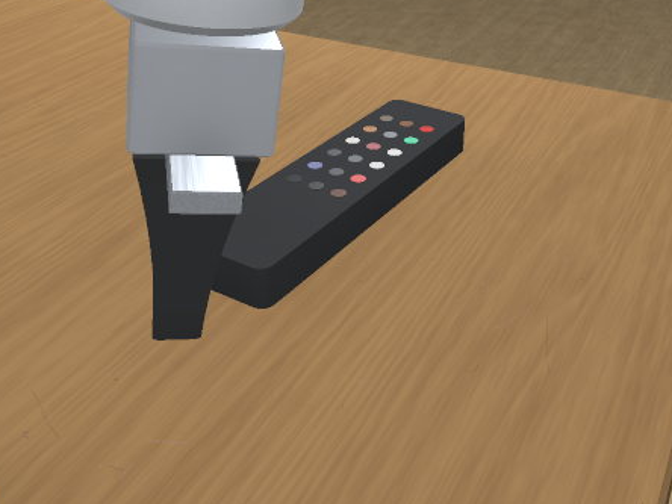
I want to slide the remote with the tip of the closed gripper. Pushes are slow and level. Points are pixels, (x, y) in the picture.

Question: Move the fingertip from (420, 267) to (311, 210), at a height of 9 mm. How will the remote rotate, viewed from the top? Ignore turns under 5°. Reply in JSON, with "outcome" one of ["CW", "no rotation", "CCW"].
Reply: {"outcome": "CW"}
